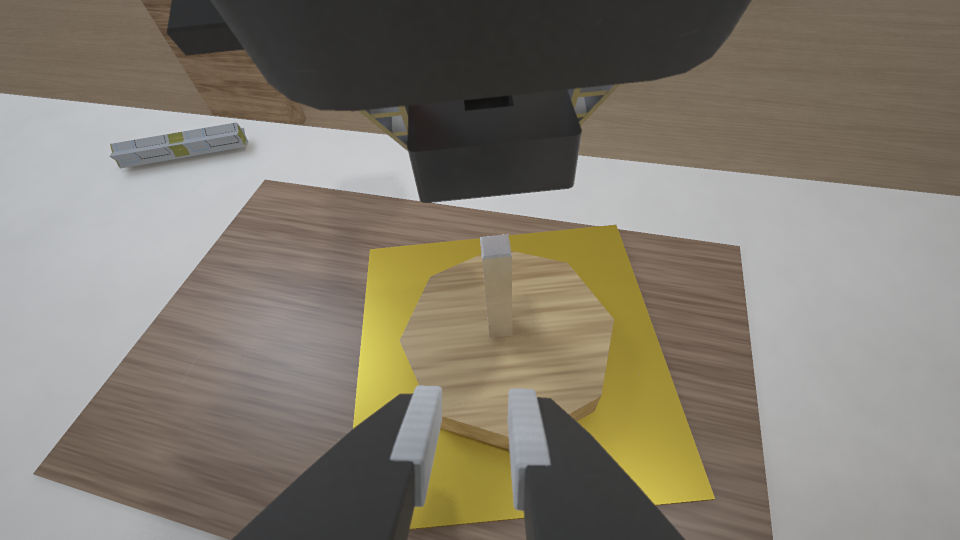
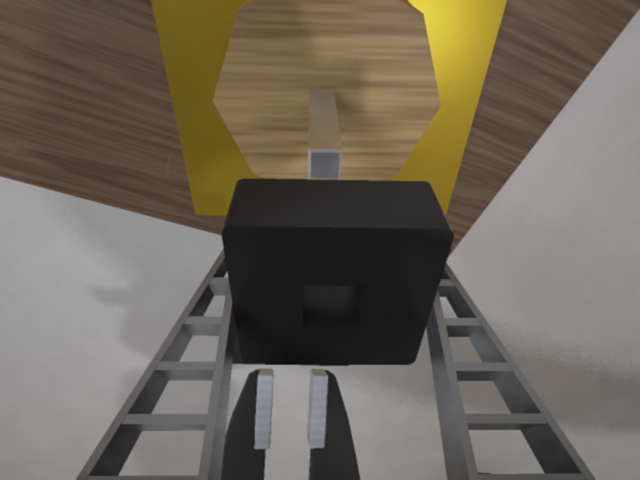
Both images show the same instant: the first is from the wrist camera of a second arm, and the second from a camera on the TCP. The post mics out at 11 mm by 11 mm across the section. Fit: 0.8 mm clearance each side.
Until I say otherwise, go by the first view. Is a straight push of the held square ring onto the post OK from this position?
Yes. It's lined up and straight, so push it straight on.
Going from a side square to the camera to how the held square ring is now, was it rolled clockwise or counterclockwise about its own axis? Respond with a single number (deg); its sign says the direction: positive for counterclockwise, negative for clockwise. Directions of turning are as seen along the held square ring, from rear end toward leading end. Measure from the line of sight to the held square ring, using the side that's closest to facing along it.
3
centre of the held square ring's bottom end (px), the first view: (490, 147)
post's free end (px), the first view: (495, 245)
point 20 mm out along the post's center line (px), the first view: (493, 206)
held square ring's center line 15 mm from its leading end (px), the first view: (487, 101)
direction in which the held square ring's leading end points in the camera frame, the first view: [0.06, 0.59, 0.80]
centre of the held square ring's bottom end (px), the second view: (330, 254)
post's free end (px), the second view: (324, 165)
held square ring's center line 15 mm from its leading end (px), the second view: (332, 300)
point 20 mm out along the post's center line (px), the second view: (326, 198)
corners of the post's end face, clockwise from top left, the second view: (311, 152), (339, 152), (338, 178), (310, 177)
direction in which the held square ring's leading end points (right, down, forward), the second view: [-0.01, -0.62, 0.79]
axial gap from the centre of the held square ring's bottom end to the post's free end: 44.5 mm
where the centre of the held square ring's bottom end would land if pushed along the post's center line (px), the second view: (324, 166)
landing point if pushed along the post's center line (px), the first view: (495, 245)
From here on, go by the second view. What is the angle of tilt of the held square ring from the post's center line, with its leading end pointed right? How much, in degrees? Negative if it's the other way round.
0
